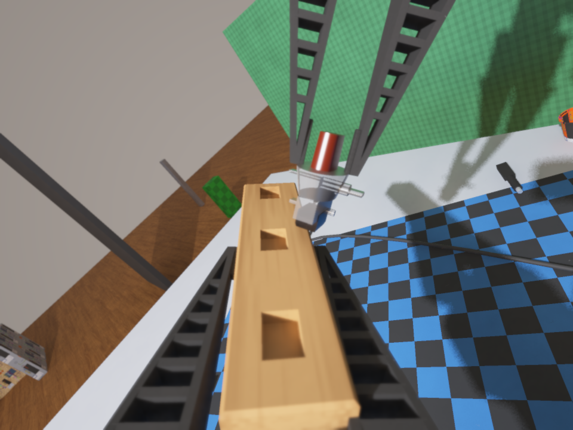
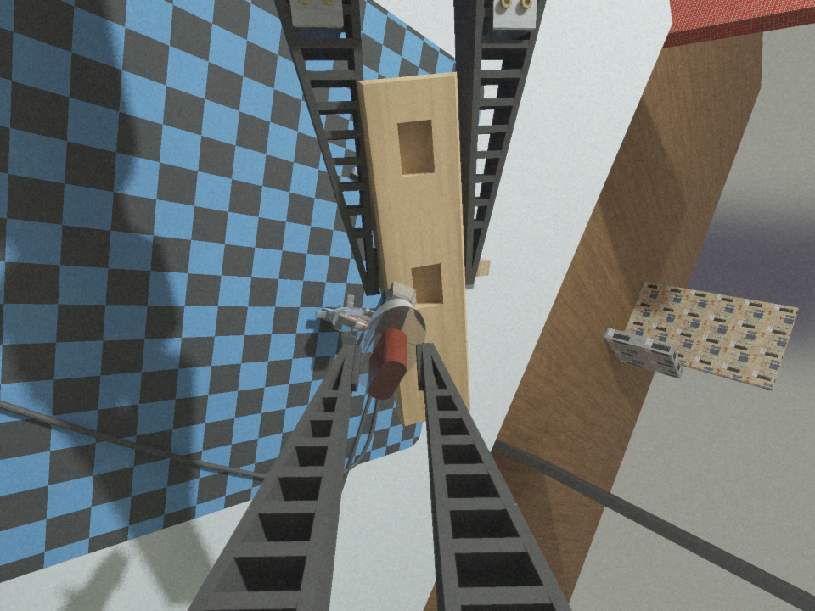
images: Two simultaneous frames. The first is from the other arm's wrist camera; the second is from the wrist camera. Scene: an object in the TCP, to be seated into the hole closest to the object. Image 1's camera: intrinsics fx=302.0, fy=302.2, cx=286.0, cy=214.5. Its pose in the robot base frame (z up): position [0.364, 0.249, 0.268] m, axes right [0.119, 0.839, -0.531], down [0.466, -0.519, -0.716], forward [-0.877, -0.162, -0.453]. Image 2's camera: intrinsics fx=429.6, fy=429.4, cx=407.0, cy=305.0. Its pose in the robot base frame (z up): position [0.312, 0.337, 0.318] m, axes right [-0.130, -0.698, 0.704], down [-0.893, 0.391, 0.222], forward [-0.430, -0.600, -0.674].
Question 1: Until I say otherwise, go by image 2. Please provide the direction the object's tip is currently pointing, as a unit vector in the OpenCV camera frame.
[-0.02, -0.55, 0.84]

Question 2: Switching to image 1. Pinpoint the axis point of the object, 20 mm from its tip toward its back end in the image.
[319, 187]

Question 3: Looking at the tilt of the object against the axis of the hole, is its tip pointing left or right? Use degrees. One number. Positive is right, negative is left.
-12

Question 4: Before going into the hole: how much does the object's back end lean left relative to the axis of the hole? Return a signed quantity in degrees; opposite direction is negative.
-12

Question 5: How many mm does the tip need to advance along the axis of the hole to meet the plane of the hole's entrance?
4.5 mm

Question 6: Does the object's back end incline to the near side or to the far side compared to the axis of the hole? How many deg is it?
10° to the far side

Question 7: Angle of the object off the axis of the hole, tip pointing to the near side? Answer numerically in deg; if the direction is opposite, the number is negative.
10

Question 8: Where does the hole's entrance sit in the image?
[273, 238]

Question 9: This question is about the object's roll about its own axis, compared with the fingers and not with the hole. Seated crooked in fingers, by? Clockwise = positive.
+25°

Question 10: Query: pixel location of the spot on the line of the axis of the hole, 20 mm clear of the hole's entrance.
[272, 202]

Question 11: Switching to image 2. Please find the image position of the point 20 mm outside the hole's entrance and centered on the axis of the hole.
[441, 304]

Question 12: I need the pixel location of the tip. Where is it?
[389, 306]

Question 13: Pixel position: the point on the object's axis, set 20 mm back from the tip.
[388, 334]

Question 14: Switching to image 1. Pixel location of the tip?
[310, 225]

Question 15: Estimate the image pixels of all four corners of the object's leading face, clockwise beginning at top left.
[295, 226], [306, 218], [323, 224], [314, 232]

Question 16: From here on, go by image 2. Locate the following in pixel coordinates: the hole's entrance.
[427, 286]

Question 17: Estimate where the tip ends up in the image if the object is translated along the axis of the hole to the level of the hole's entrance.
[387, 302]

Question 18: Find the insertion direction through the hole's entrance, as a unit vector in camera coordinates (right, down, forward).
[-0.23, -0.39, 0.89]

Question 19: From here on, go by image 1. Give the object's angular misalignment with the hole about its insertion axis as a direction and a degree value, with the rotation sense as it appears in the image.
clockwise 29 deg

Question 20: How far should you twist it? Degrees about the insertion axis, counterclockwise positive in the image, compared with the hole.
+29

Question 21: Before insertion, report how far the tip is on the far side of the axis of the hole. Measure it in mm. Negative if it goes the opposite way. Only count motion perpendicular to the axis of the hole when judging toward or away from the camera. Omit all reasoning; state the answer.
5.7

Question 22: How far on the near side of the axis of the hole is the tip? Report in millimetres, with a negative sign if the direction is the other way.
-5.7

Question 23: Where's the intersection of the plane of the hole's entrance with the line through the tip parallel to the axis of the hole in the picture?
[309, 232]

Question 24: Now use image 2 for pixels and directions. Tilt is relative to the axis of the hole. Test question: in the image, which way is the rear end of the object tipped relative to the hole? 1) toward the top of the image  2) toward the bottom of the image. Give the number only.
2

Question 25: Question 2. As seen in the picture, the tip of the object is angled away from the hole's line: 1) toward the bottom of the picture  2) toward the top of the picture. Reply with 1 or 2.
2
